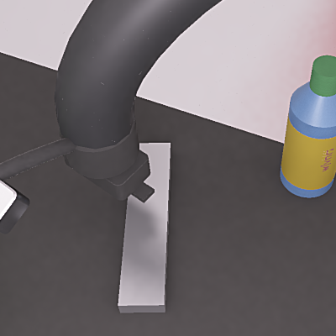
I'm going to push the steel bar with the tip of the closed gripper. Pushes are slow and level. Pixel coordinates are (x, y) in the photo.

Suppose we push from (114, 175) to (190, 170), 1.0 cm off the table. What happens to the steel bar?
It slides, and turns clockwise by about 35° (seen from above).
